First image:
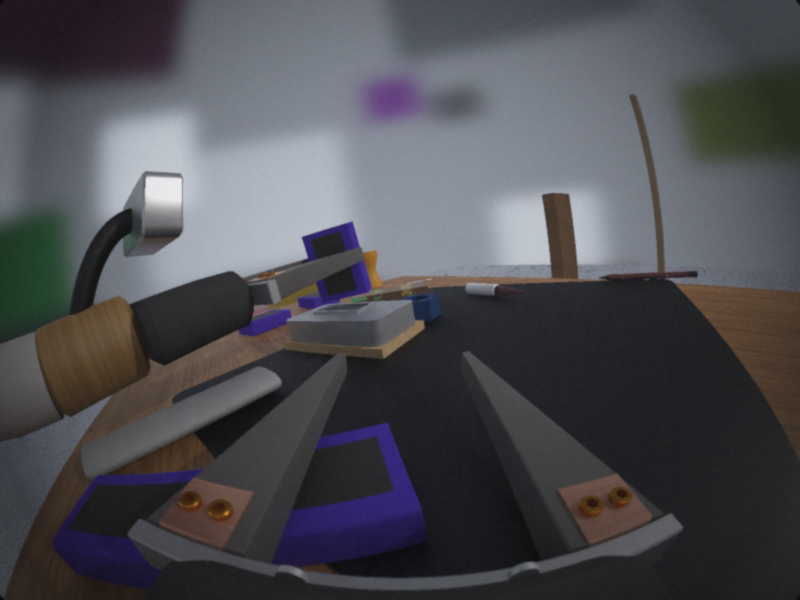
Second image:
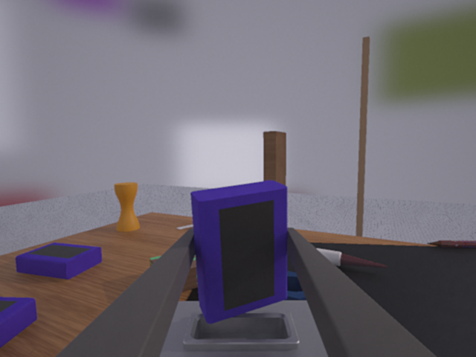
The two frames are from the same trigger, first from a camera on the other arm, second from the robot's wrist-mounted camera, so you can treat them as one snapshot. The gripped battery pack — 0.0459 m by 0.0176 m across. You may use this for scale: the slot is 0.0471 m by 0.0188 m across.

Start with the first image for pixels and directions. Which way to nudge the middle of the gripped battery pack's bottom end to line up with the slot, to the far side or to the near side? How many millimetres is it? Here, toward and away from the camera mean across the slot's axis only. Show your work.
The first image: bottom at [347, 295], slot at [343, 307]
The second image: bottom at [243, 301], slot at [241, 325]
Let g be the gap along the axis, d the offset away from the first image's camera, and s the offset to the right in the first image
s ≈ 5.8 mm
In the first image it looks 9.8 mm out along the axis: 0.98 g + 0.18 d = 9.8
In the second image it looks 1.6 mm across the axis (right is positive): -0.67 d + 0.74 s = 1.6
Solving: g = 9.3 mm, d = 4.0 mm
=> near side, 4.0 mm
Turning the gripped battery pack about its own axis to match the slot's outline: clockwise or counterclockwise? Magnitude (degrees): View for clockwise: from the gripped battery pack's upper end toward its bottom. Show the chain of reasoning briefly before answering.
Across its bottom, its midline runs from [324, 300] to [370, 289]
Matched to the slot, that would run from [329, 297] to [366, 293]
So it's rolled about 23° counterclockwise
=> clockwise, 23°
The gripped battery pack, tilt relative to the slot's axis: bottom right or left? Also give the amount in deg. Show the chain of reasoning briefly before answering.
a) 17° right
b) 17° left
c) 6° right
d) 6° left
Bottom at [347, 295]
50 mm back along its center line: [330, 242]
If it were straight, that would be at [336, 241]
The difference has a component of 6.2 px left
At about 1.12 px/mm, that's 6.2 / 1.12 = 5.5 mm
Its upper end leans asin(5.5 / 50) = 6° that way, so its bottom points right
=> c
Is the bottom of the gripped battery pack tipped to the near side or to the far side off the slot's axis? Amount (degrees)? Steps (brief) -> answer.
If it were straight, the gripped battery pack would be seen about 82° from end-on
It's seen about 77° from end-on
Its upper end leans 82 - 77 = 5° to the near side, so its bottom points to the far side
=> far side, 5°
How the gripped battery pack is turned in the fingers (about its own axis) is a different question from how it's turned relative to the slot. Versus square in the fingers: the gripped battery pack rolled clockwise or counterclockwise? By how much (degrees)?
counterclockwise, 23°
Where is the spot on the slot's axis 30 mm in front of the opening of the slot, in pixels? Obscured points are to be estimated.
[336, 274]
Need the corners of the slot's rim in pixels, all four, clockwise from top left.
[318, 310], [331, 305], [369, 303], [356, 309]
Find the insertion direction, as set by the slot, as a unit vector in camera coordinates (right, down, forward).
[0.17, 0.97, 0.19]
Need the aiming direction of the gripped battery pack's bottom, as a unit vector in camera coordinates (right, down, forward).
[0.25, 0.92, 0.29]
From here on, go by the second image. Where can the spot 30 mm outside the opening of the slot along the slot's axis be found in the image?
[240, 269]
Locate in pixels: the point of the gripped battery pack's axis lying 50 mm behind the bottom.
[240, 214]
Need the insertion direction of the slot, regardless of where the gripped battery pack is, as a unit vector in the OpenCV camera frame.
[0.01, 0.99, 0.11]
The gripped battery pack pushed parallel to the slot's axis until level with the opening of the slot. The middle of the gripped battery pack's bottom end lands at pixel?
[243, 317]
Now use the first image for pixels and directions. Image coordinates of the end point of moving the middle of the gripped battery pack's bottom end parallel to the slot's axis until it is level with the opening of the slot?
[349, 305]
